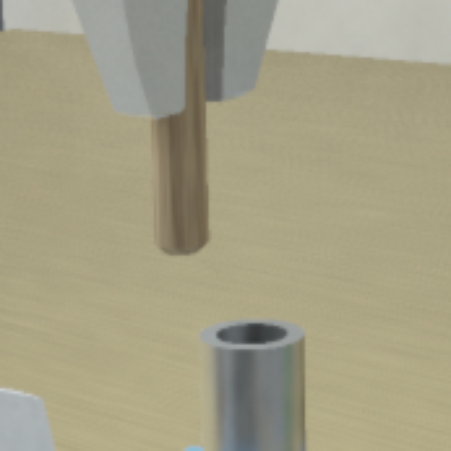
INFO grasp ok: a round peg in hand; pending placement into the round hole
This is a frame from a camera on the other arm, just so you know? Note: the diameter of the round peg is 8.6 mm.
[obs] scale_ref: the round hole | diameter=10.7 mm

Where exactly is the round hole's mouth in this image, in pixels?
(251, 333)
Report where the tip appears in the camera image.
(181, 251)
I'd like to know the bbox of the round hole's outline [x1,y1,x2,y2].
[216, 323, 287, 344]
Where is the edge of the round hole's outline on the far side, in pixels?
(250, 323)
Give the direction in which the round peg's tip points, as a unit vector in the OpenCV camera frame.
[0.08, 0.94, 0.33]
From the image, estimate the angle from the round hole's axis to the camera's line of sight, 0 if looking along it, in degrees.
73°
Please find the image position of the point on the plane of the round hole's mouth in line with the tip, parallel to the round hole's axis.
(184, 315)
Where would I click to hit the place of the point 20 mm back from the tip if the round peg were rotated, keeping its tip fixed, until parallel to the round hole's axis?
(177, 123)
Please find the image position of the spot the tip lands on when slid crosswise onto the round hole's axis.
(250, 267)
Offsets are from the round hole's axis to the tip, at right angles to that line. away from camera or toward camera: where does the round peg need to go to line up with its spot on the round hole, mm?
toward camera, 11.1 mm
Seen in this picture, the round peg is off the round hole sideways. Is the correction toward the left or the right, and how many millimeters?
Toward the right, 10.2 mm
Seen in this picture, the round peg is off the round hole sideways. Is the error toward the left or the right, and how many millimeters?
Toward the left, 10.2 mm
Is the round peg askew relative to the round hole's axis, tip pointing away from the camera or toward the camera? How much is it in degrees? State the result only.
0°
